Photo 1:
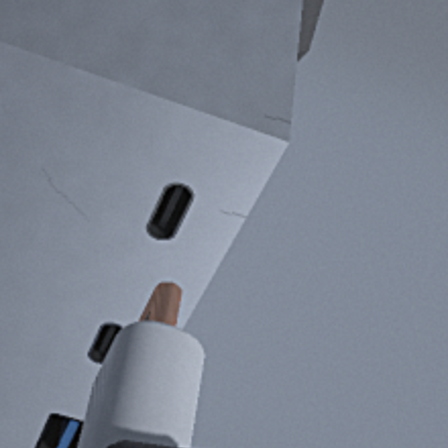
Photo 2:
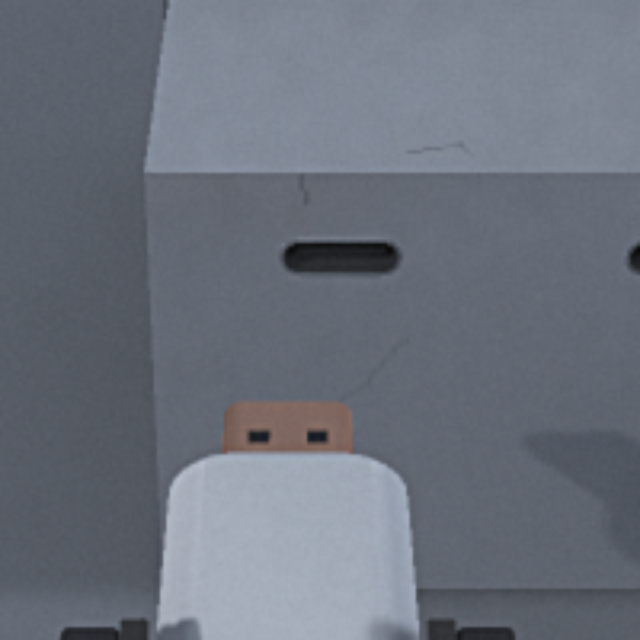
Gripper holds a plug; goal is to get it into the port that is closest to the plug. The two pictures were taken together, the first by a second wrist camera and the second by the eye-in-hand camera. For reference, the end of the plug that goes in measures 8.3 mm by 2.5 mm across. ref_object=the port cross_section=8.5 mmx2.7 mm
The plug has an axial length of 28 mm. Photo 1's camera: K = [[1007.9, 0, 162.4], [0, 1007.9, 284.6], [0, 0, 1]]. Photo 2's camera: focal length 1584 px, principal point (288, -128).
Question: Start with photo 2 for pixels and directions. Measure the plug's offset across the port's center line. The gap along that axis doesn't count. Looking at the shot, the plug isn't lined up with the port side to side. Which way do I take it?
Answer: Right
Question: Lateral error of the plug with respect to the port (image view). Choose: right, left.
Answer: Left
